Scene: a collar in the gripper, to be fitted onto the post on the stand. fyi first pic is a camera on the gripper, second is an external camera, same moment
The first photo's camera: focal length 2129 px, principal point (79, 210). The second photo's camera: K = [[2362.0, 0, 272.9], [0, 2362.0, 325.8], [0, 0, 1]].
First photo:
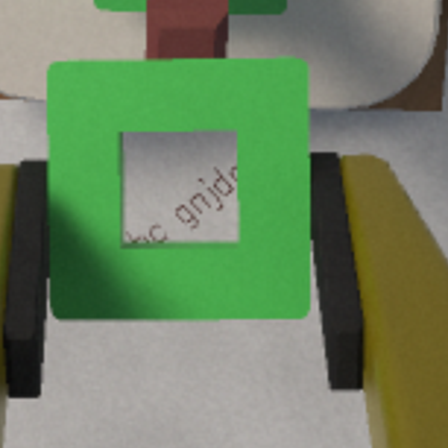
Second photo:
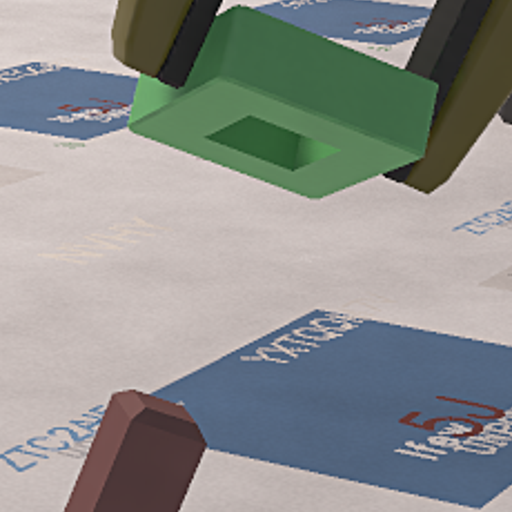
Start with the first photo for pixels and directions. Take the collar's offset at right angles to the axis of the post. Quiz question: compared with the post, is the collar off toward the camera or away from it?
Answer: Toward it

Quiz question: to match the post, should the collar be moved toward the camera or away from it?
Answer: Away from it

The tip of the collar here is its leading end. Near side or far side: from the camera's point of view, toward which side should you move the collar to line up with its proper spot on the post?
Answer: Far side

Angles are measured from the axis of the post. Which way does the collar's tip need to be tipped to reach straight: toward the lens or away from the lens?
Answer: Toward the lens, by 27°.

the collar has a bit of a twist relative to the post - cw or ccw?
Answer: ccw

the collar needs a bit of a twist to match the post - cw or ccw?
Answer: cw

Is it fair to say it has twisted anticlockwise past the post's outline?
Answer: Yes
